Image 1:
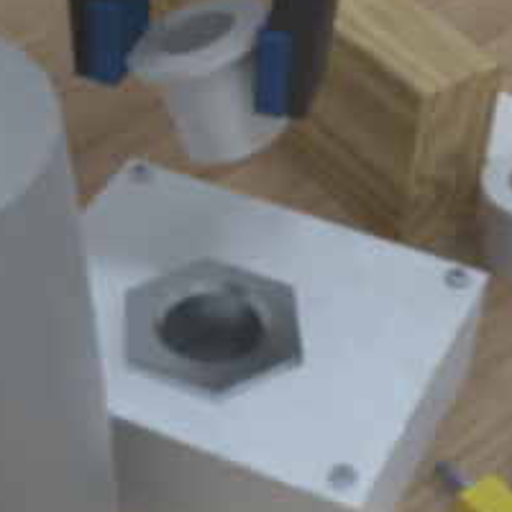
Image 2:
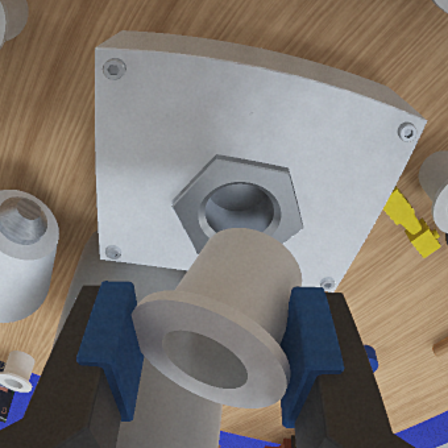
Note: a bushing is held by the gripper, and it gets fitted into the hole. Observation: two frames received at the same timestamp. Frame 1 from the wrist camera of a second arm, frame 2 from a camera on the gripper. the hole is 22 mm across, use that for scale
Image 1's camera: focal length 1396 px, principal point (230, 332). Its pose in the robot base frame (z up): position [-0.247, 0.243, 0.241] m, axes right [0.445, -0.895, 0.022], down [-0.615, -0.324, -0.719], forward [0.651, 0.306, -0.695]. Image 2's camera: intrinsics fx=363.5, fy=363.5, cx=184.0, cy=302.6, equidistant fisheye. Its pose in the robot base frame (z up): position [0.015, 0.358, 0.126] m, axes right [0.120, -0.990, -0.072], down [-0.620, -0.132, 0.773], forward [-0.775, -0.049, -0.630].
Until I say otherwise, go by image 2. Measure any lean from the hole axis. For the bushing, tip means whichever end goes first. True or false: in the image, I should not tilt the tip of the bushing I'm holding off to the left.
False
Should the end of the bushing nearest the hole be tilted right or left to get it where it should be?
left
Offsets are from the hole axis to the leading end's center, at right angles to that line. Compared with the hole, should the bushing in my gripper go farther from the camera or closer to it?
It should go farther from the camera.
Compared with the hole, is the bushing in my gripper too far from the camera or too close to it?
It's too close to the camera.
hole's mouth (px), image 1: (212, 320)
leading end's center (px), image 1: (237, 133)
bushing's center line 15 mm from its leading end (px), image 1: (211, 69)
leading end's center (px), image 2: (251, 271)
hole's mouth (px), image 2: (239, 217)
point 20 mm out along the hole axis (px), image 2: (242, 261)
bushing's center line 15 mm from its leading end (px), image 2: (223, 325)
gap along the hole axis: 38.6 mm
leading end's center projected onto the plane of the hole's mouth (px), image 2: (242, 174)
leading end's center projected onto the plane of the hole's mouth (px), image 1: (233, 275)
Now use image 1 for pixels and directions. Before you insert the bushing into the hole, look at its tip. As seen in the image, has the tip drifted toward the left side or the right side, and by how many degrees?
The right side, 21 degrees
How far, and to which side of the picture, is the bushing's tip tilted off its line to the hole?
21° to the right
